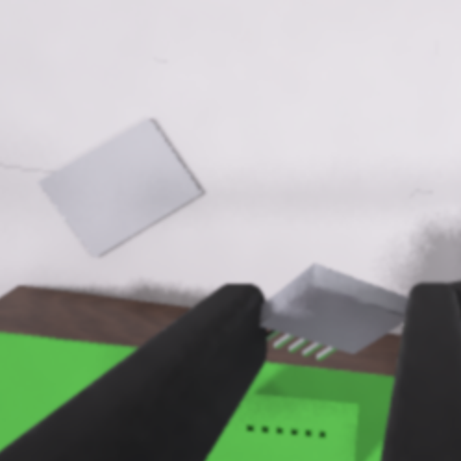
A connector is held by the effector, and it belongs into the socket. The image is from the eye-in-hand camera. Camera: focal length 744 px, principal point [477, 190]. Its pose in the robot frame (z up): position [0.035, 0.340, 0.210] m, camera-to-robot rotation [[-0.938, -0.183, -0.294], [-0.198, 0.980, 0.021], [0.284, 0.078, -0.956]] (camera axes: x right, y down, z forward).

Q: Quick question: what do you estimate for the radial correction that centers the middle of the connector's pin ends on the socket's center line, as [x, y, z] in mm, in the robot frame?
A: [-4.6, 4.6, 3.8]
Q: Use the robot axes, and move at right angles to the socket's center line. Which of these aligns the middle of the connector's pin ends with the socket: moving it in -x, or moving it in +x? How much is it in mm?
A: 4.6 mm -x
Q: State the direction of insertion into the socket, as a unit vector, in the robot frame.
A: [0.00, 0.63, -0.77]
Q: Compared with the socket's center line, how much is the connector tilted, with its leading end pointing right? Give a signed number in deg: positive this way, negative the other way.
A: -20
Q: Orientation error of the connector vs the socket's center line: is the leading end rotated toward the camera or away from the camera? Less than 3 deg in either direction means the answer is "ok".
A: toward
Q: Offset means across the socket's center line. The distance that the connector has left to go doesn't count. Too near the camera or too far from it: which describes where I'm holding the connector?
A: Too far from it.
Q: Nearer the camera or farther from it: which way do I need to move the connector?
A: Nearer the camera.
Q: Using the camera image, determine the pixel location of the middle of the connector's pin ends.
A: [283, 347]
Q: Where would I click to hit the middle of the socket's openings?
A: [287, 430]
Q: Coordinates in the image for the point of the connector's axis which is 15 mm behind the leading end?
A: [334, 312]
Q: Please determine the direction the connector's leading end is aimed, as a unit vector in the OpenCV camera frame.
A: [-0.65, 0.47, 0.59]
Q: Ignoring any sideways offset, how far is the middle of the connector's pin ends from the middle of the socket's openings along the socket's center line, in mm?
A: 21.6 mm
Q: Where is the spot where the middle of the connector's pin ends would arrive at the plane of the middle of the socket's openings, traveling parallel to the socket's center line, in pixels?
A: [265, 395]
